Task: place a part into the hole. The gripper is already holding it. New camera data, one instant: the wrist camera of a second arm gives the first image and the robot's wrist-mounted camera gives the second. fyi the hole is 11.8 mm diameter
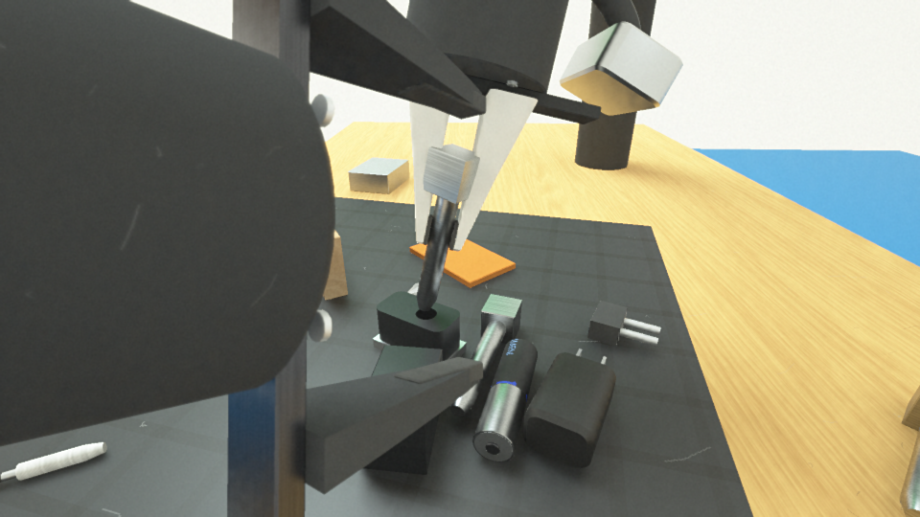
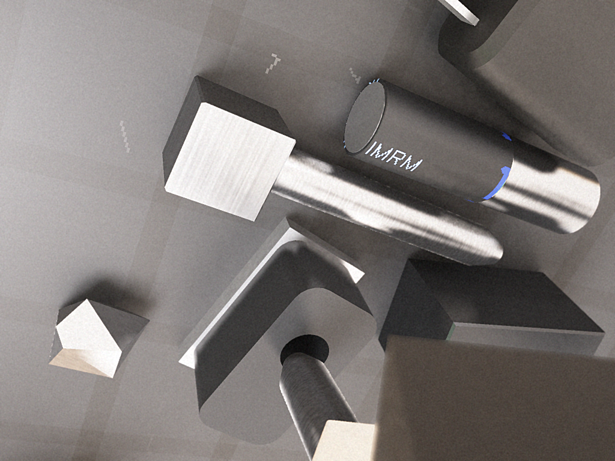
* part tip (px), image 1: (424,307)
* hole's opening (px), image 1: (426,313)
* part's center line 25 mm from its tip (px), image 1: (432,268)
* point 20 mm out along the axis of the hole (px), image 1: (425,282)
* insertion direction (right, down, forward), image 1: [0.00, 0.89, 0.45]
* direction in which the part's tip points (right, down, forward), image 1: [-0.22, 0.87, 0.45]
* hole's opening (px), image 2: (304,354)
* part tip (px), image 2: (297,365)
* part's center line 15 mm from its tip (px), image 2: (314,400)
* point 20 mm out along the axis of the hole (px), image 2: (326,418)
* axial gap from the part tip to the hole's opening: 2 mm
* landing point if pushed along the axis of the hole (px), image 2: (294,358)
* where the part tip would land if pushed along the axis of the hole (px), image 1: (424,311)
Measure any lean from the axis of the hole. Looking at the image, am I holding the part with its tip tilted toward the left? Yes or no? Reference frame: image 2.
Yes
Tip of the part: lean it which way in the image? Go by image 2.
Right
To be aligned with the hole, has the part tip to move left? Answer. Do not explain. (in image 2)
no
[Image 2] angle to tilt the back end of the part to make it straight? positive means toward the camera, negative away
-11°
